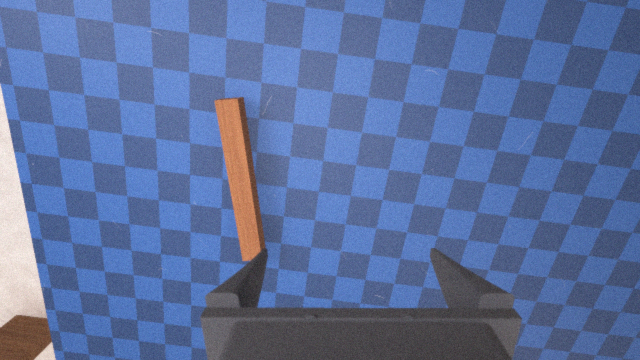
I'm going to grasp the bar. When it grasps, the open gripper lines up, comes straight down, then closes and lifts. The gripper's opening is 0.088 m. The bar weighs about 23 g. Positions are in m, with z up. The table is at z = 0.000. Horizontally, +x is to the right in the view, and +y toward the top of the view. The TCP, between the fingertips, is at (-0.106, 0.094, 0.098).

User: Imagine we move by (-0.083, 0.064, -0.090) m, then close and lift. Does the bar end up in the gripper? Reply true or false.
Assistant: true
